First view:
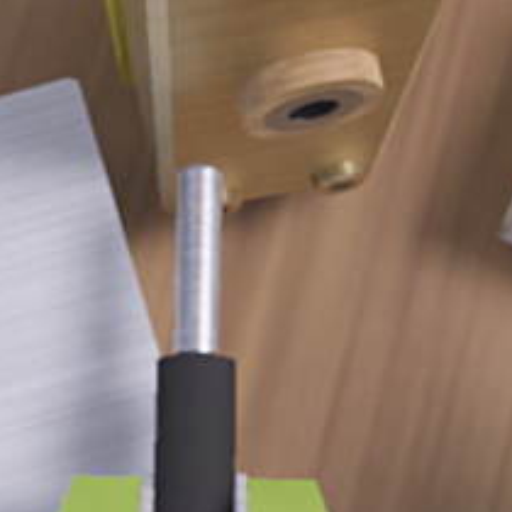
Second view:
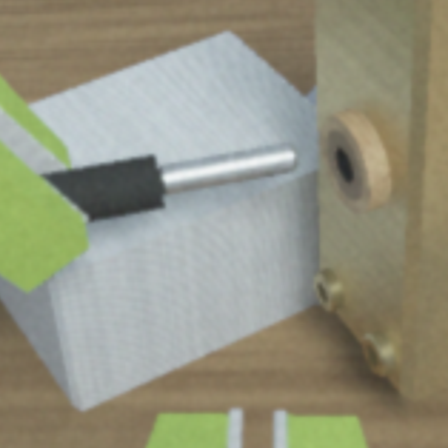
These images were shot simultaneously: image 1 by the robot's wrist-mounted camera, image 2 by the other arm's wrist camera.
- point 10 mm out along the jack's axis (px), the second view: (271, 191)
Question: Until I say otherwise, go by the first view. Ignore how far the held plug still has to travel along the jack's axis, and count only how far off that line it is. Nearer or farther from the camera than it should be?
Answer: farther
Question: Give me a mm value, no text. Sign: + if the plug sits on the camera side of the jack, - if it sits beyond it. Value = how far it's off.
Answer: -3.8
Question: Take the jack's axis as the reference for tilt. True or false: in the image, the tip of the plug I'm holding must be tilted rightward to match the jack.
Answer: False
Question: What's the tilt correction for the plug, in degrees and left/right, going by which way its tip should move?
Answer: 13° left
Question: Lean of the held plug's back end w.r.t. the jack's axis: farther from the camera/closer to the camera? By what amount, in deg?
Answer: 2° closer
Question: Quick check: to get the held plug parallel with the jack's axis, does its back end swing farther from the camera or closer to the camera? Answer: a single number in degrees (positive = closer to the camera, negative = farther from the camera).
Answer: -2
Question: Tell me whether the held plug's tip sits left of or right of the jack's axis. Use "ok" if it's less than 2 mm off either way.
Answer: left
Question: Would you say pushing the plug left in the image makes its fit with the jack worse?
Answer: Yes
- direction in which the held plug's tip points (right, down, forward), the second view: [0.97, -0.19, 0.12]
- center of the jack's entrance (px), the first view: (313, 110)
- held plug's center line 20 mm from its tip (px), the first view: (196, 383)
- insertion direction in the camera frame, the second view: [0.90, -0.33, 0.28]
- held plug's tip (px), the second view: (295, 156)
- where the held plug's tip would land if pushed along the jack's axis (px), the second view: (305, 152)
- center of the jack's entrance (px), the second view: (344, 165)
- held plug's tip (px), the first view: (200, 168)
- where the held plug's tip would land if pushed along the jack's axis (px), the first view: (196, 153)
